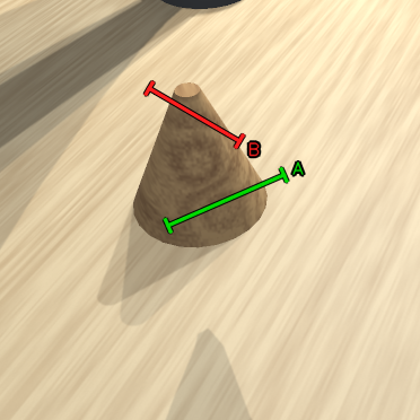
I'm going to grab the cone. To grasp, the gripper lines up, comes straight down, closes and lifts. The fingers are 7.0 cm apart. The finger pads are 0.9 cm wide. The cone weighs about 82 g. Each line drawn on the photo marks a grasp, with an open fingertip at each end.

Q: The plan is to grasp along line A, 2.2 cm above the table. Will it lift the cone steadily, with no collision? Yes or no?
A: No
